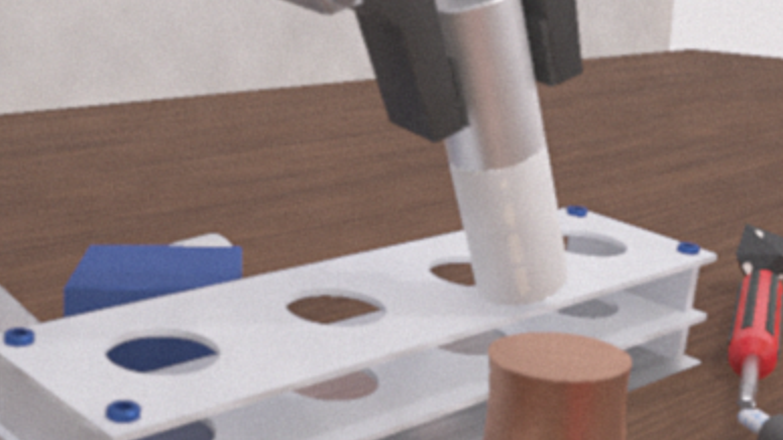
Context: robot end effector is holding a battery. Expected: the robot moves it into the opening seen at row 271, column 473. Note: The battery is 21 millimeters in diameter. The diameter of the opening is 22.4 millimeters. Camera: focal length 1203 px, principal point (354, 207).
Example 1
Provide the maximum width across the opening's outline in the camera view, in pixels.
92 px

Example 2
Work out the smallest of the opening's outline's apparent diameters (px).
30 px

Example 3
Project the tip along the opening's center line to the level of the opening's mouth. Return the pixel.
(520, 300)

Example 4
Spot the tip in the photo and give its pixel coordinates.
(522, 280)

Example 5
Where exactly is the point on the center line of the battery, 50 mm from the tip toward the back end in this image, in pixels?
(483, 81)

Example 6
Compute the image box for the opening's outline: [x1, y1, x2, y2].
[428, 256, 519, 288]

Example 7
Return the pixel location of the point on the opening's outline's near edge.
(470, 287)

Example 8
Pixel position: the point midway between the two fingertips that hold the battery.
(486, 97)

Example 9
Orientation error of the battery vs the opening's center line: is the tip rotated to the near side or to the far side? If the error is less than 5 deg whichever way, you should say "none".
Far side

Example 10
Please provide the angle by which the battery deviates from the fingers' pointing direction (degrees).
0 deg

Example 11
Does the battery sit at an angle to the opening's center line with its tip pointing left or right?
Right

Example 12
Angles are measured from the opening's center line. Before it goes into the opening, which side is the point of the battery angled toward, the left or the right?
It's angled toward the right.

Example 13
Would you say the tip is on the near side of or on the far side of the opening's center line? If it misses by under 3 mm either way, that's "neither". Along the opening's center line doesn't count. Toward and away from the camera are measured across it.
Near side

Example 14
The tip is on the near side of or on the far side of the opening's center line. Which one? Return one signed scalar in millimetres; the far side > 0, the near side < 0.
-15.7

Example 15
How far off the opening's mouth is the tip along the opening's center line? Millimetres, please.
4.8 mm

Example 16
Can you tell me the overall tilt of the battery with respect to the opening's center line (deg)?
21 deg
